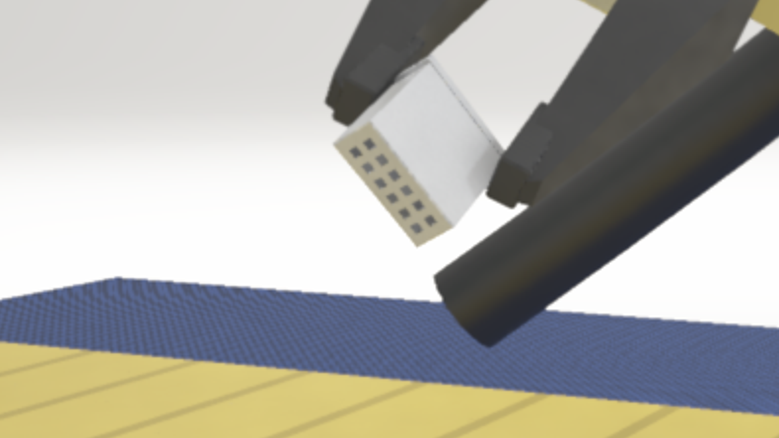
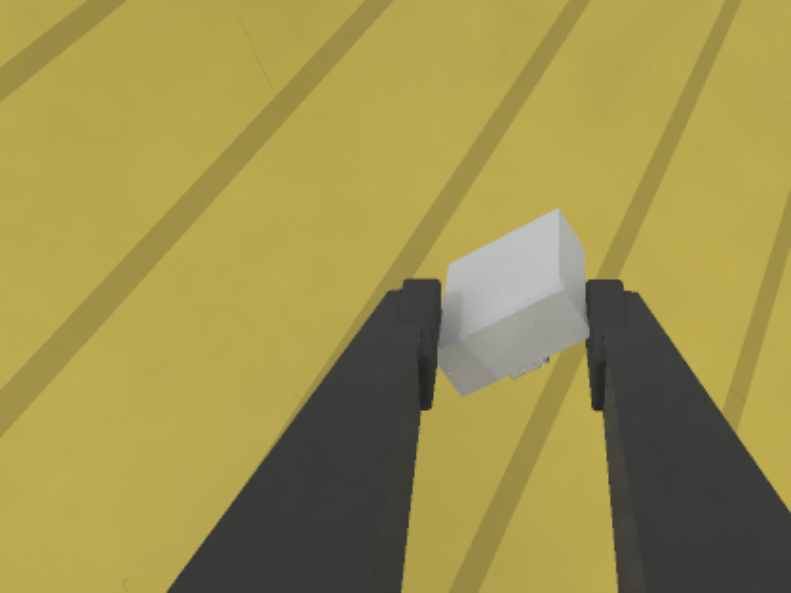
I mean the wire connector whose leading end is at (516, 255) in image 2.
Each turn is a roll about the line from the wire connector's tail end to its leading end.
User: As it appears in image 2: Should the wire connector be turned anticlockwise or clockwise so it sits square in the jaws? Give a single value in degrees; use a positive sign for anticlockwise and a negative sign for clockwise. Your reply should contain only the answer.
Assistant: -31
